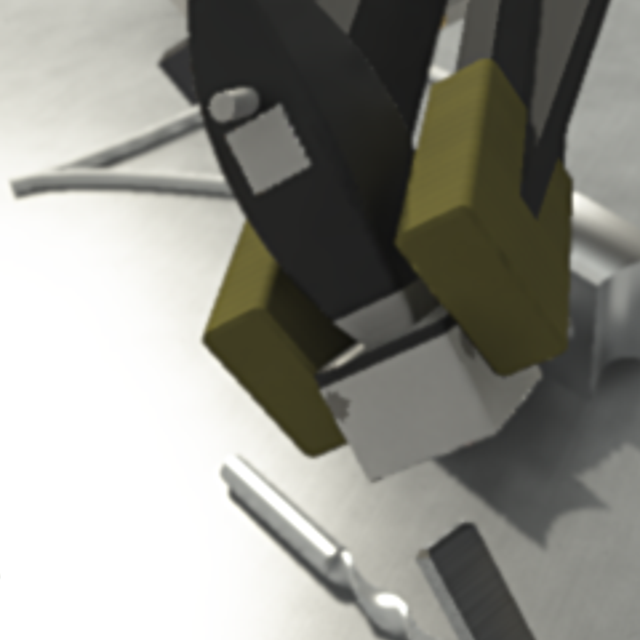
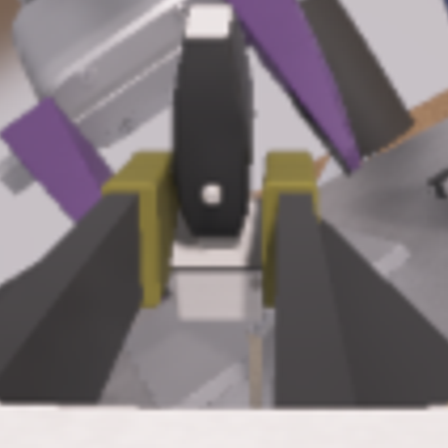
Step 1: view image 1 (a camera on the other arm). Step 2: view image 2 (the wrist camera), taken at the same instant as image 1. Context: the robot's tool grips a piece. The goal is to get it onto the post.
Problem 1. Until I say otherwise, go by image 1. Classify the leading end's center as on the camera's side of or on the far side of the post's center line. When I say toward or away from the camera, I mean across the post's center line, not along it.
camera's side

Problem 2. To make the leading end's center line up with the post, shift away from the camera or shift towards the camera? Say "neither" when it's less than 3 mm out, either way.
neither

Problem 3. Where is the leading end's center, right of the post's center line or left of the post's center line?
right

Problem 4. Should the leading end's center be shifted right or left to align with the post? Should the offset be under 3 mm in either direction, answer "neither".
left

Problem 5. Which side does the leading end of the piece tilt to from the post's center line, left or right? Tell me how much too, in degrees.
1 degree left

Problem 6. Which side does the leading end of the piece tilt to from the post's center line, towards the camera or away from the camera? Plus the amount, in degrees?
1 degree towards

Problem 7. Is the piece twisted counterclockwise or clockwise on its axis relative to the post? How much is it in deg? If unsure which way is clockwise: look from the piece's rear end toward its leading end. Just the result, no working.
31 degrees counterclockwise

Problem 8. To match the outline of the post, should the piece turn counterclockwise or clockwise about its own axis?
clockwise
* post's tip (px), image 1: (442, 535)
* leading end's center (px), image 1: (459, 428)
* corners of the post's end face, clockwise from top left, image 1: (420, 549), (456, 522), (463, 521), (427, 548)
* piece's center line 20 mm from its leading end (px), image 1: (359, 230)
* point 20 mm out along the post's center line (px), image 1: (341, 347)
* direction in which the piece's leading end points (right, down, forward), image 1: [0.44, 0.85, 0.30]
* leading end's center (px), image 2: (223, 283)
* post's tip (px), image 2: (264, 321)
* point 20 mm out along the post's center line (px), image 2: (263, 223)
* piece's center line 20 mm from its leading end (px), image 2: (217, 178)
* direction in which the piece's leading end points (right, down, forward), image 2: [0.01, 0.80, 0.60]
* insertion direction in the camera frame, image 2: [0.00, 0.81, 0.59]
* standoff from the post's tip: 8.7 mm
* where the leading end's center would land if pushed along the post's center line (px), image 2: (225, 324)
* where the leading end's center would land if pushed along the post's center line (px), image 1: (502, 511)
